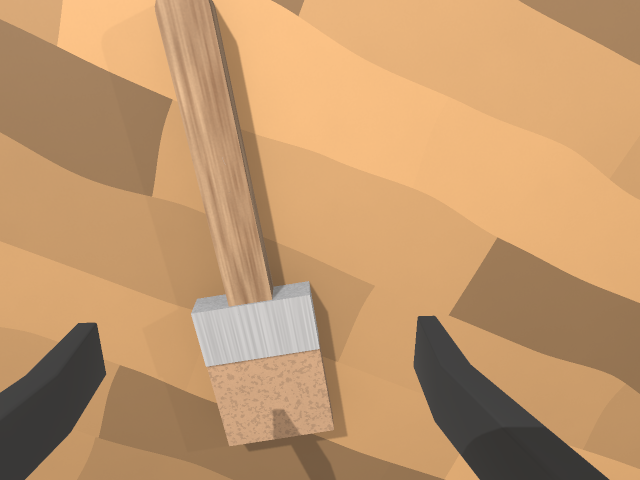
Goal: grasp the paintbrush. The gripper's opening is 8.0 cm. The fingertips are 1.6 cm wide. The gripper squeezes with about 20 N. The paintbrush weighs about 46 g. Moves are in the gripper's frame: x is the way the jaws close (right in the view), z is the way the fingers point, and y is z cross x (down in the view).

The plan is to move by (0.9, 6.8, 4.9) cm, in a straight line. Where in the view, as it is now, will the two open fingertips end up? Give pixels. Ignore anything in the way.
(197, 425) and (396, 419)

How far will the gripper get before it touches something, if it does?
All the way

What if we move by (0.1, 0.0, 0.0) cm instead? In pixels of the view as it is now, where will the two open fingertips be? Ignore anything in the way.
(106, 349) and (419, 342)

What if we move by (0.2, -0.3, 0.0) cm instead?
(107, 337) and (423, 331)

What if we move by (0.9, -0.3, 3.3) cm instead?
(167, 281) and (418, 277)
